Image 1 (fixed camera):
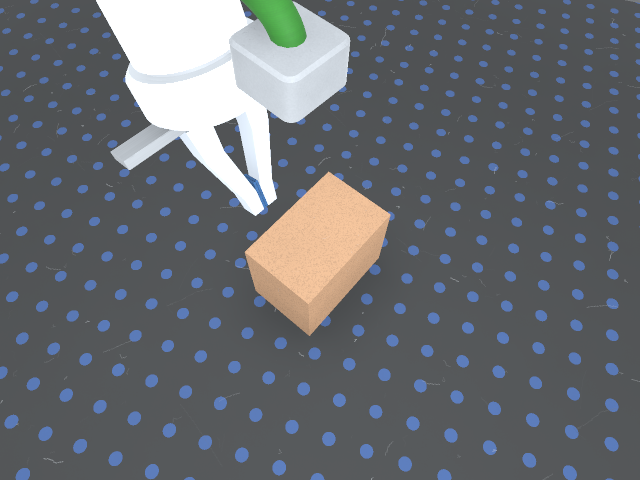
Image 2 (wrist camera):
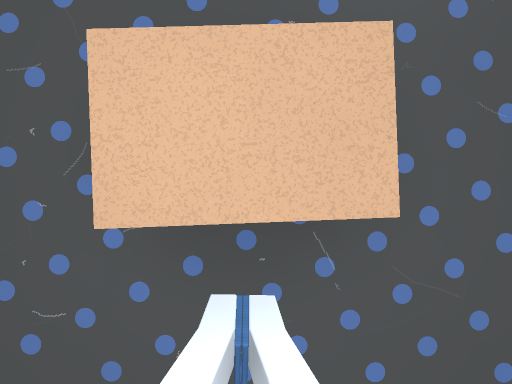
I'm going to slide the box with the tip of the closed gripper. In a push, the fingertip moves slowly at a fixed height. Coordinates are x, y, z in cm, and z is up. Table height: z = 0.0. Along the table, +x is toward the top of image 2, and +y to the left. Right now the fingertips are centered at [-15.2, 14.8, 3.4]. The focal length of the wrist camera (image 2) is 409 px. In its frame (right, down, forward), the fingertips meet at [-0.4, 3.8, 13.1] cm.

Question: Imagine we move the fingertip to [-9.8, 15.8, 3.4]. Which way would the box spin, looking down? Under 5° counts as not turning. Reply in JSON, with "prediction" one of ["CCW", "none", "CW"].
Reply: {"prediction": "CW"}

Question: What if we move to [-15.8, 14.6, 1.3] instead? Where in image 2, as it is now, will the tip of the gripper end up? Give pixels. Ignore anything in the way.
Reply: [248, 311]

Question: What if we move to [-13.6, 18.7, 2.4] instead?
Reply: [127, 258]
